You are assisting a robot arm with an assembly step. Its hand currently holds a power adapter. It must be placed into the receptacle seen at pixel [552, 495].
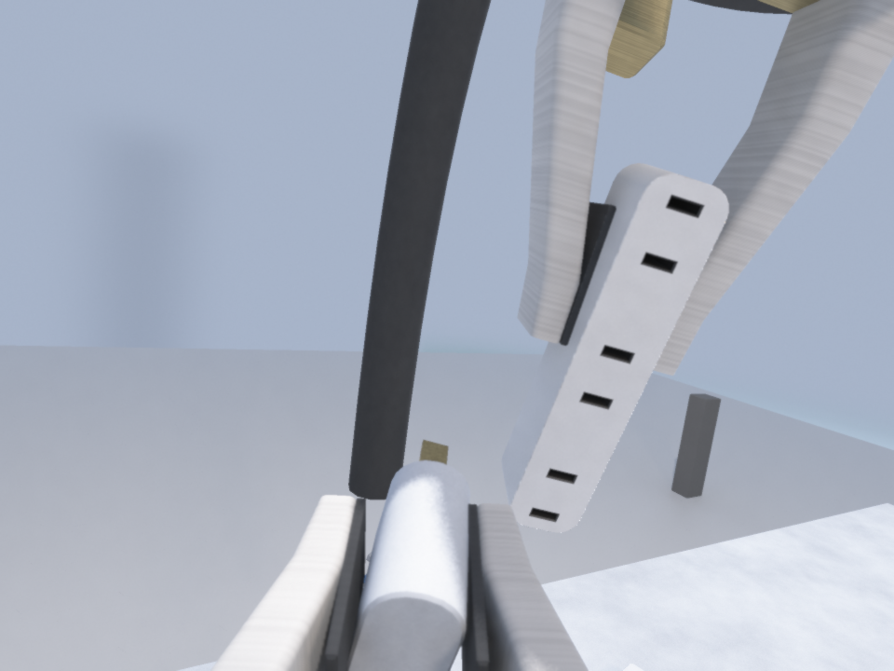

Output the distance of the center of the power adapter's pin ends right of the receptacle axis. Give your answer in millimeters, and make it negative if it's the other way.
-29.9

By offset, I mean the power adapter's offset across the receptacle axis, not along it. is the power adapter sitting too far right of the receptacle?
no

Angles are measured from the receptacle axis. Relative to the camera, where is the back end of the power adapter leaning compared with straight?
Away from the camera

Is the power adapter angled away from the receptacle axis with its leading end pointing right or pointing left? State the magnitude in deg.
Right, 5 deg

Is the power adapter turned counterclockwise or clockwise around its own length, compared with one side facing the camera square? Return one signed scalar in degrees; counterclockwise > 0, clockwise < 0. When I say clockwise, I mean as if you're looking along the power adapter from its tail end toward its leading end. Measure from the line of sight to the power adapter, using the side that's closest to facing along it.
-9

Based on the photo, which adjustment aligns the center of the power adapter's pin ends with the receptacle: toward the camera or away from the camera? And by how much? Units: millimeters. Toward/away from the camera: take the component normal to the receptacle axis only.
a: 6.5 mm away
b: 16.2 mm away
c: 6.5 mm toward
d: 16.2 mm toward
b

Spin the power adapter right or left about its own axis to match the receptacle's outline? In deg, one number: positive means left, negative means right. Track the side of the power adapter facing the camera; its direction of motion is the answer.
-1

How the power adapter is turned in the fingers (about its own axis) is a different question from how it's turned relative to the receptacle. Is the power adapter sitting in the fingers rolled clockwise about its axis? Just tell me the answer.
Yes

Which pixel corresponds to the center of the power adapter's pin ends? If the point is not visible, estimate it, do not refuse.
(428, 464)

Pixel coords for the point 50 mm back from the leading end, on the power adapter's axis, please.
(402, 652)

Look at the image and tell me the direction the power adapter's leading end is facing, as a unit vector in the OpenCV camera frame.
[0.06, -0.43, 0.90]

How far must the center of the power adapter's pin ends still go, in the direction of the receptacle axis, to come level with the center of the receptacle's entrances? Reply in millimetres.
2.1 mm

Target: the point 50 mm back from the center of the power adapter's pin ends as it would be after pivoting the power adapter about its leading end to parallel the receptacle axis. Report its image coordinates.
(424, 643)

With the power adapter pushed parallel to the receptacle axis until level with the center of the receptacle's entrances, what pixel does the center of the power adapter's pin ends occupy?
(428, 459)
